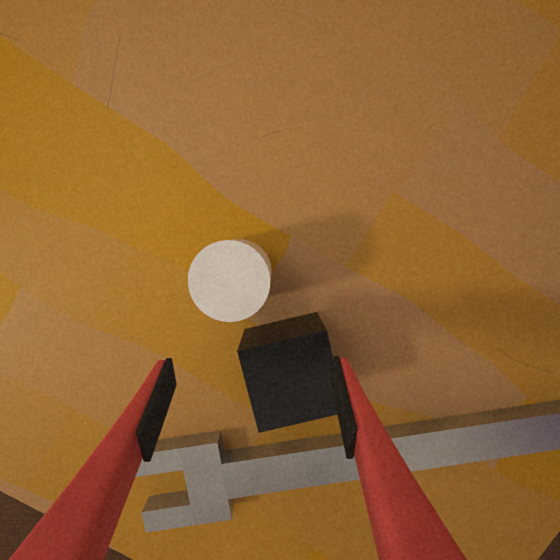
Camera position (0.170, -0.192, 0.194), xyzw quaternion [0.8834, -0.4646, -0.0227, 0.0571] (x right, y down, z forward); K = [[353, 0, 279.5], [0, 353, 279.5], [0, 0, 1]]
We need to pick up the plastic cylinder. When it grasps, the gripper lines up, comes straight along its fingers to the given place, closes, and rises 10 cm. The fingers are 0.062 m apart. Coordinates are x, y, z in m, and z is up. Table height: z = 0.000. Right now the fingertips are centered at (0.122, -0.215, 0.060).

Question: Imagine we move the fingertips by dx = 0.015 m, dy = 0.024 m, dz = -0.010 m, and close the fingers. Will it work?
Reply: No.

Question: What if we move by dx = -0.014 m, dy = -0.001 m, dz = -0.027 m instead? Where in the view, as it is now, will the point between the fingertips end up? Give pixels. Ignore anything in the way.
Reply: (241, 372)

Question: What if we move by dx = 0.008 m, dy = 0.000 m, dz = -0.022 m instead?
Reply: (266, 337)

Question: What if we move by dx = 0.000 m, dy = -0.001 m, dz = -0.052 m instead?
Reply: (260, 334)

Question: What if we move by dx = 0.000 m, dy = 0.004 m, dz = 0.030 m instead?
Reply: (236, 399)
